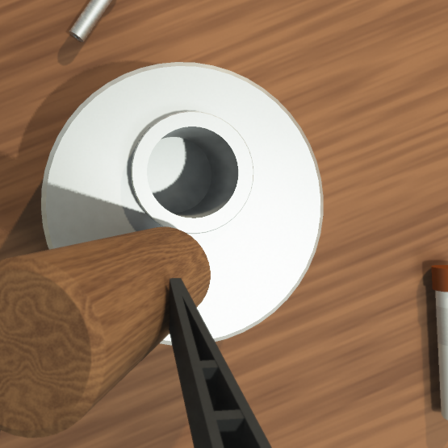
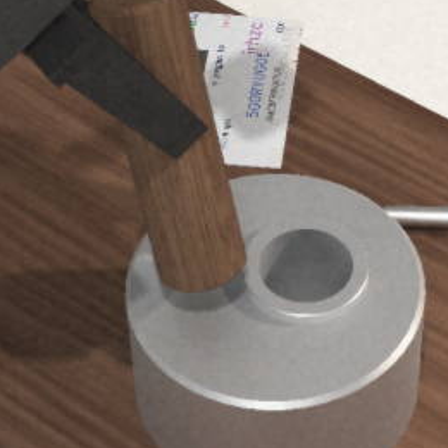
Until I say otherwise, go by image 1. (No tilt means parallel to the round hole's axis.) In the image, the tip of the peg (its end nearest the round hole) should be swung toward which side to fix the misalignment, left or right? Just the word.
left
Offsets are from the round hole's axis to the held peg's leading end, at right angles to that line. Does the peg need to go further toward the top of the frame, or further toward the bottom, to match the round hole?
Further toward the top
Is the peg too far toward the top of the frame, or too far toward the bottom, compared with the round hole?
Too far toward the bottom
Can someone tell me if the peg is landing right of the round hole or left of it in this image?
It's landing left of it.
